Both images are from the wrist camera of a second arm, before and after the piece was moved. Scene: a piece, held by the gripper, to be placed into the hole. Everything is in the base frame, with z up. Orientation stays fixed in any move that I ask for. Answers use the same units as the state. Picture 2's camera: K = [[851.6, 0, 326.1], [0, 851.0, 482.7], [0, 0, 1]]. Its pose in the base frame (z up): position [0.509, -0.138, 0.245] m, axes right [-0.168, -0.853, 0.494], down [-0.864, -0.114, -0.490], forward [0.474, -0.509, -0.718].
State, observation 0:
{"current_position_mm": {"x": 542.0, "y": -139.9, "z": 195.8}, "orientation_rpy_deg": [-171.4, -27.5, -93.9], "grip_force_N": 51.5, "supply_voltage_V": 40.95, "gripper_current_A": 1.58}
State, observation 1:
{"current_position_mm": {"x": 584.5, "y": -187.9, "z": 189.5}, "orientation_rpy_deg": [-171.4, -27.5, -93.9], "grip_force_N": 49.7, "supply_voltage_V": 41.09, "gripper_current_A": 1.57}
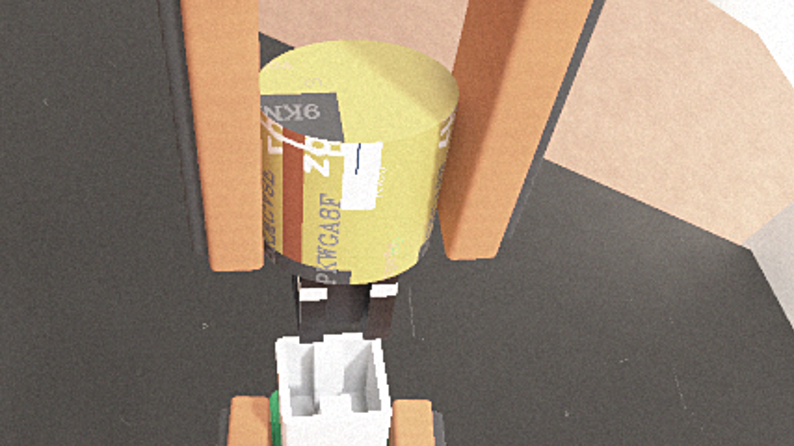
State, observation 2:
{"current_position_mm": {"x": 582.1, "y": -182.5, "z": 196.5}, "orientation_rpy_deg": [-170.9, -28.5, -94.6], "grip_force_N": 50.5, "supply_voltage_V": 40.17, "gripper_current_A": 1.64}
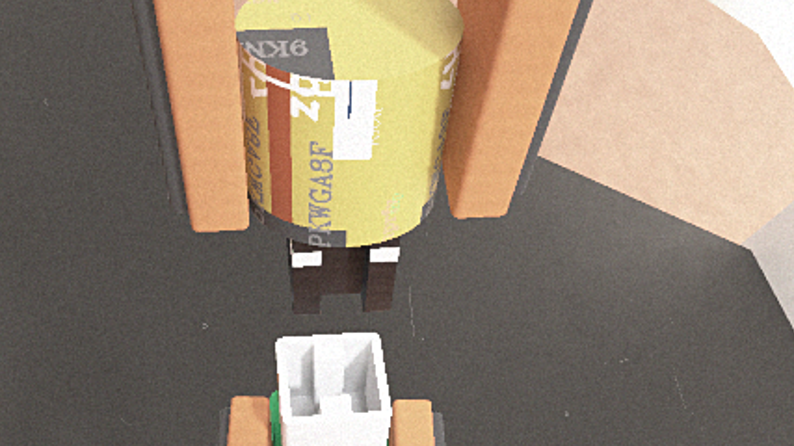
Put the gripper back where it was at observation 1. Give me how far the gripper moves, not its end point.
{"x": 2.4, "y": -5.4, "z": -7.0}

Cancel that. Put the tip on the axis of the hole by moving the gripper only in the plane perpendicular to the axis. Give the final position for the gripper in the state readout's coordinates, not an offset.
{"x": 581.6, "y": -182.5, "z": 196.5}
